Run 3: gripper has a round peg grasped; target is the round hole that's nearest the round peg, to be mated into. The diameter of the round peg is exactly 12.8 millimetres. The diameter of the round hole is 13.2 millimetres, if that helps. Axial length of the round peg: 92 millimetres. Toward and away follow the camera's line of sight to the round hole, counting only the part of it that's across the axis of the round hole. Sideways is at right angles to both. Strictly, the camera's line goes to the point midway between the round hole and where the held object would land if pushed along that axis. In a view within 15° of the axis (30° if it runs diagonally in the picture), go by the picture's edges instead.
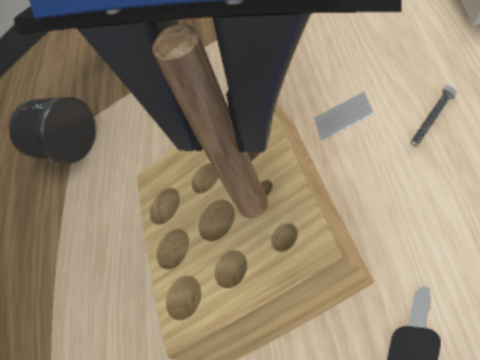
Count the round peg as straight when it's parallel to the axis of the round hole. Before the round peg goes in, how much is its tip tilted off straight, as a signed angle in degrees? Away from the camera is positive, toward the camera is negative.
+16°
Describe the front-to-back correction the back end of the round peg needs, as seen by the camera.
Leaning away from the camera
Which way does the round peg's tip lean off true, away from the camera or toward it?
Away
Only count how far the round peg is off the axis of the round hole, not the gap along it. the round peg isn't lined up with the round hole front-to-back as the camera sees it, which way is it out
back, away from the camera
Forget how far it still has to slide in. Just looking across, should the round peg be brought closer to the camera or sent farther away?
closer
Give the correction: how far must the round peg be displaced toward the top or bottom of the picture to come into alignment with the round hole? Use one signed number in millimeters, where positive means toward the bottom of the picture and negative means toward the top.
+2.7 mm
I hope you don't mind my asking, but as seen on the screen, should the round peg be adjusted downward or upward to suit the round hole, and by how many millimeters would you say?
Downward, 2.7 mm
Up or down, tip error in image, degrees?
Down 12°
